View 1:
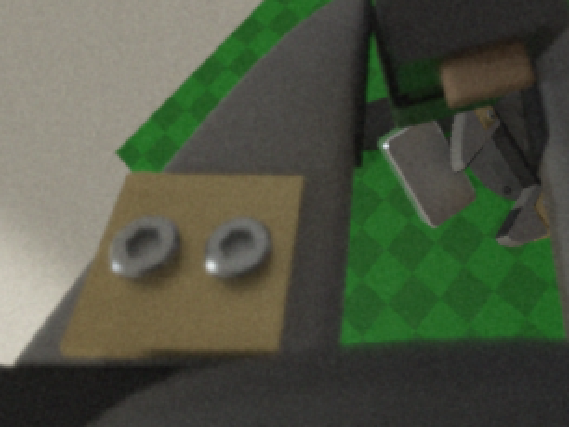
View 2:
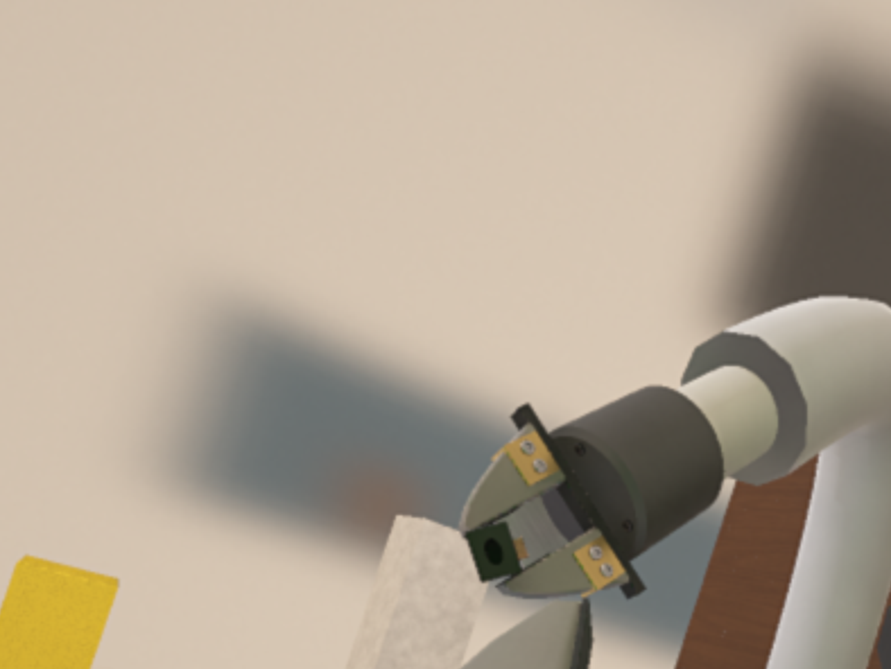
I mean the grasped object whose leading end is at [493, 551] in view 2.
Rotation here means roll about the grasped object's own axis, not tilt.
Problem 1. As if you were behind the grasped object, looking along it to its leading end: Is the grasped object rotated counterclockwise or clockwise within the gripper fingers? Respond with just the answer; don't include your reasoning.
Counterclockwise
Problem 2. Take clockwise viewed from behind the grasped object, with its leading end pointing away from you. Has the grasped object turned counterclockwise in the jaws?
Yes
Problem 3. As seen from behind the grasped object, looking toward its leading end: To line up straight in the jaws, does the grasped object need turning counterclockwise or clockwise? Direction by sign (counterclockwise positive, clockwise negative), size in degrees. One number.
-16
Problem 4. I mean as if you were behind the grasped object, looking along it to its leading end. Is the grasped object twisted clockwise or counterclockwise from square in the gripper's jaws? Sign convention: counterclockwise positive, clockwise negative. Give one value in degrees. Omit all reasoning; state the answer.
16
